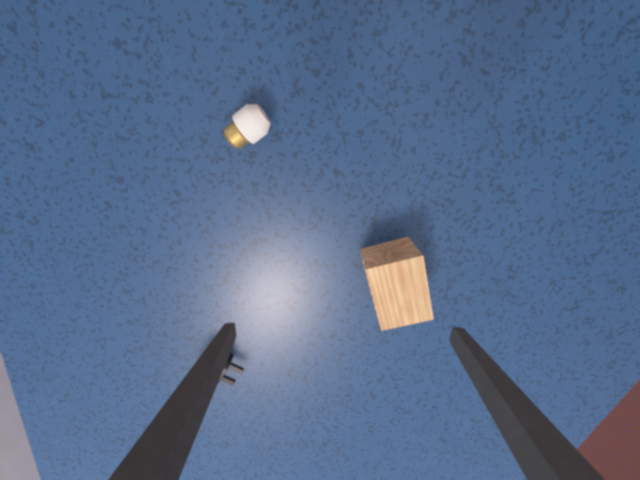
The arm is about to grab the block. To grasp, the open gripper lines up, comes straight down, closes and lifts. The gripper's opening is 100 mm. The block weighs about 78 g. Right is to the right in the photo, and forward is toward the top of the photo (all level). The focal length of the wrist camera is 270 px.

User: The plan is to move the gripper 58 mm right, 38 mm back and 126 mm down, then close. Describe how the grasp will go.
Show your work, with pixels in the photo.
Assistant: Open fingertips: [341, 271] and [447, 273]
Their height above the table: 15 mm
Way in: clear.
The fingers overlap it by 27 mm from their tips.
Width at the pads: 52 mm
Once gripped, the pads press on it about 15° from head-on.
Weight: about 78 g
Center of mass: [395, 282], 8 mm horizontally from the middle of where it's gripped
The pads can hold that.
Answer: It's held firmly, and lifts cleanly.

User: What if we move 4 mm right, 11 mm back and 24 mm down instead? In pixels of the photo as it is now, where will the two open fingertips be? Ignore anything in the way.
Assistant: [257, 316] and [435, 319]

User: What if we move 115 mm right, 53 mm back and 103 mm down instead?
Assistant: [406, 299] and [519, 301]
